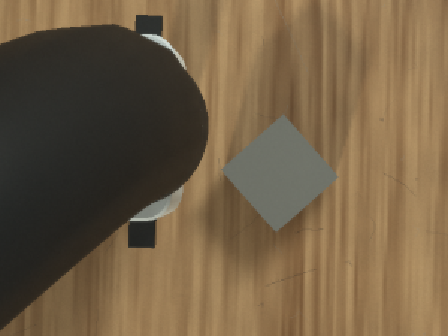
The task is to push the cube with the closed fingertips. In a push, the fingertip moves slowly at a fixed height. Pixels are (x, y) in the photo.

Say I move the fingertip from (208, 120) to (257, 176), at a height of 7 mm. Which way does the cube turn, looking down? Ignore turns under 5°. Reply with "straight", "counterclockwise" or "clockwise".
counterclockwise
